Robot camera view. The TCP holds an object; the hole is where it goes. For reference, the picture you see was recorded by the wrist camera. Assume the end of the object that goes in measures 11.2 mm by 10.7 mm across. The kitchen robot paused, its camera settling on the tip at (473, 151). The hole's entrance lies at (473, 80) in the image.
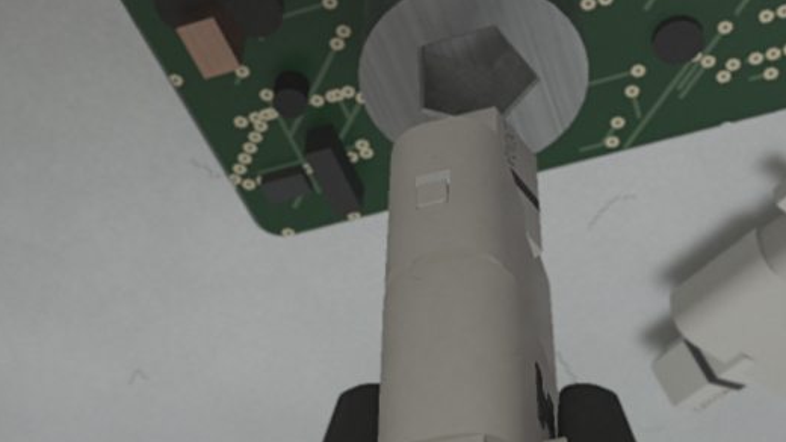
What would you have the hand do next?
It's lined up and straight, so slide it straight in.
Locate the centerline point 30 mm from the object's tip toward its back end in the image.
(477, 394)
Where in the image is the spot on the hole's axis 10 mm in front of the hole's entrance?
(474, 143)
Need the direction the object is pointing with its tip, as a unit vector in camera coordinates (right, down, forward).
[0.00, -0.73, 0.68]
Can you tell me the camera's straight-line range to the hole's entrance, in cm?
13.2 cm
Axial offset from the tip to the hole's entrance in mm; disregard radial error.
11.3 mm
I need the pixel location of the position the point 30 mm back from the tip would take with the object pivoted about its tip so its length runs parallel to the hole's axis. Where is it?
(478, 394)
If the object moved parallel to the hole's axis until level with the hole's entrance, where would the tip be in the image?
(472, 79)
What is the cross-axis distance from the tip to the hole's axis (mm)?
0.1 mm
